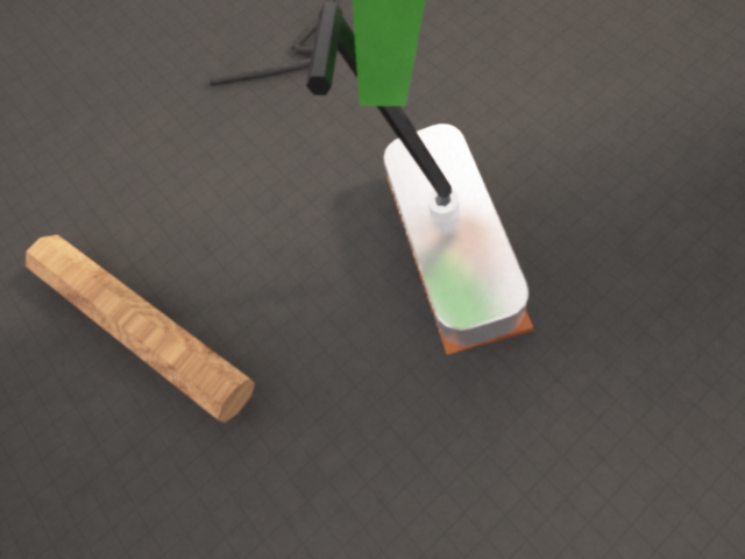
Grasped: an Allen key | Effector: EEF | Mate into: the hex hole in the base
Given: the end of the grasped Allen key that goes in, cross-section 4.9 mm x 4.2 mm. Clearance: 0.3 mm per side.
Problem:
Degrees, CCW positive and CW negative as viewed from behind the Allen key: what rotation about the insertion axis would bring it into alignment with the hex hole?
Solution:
15°

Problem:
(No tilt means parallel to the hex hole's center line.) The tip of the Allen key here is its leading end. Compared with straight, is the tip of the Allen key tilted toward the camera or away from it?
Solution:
The tip is tilted 11° toward the camera.

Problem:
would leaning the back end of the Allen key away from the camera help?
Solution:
no

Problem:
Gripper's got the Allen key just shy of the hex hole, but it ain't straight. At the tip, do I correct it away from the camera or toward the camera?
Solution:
Away

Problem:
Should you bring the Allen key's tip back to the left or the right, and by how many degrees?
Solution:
The left, 18°

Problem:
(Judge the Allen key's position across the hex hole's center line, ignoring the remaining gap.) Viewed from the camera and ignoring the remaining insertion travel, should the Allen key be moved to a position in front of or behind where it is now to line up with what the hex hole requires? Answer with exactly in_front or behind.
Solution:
behind

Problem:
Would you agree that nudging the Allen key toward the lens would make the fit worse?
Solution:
Yes

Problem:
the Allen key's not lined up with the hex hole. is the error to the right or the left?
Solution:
to the right

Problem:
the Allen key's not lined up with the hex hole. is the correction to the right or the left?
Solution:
to the left
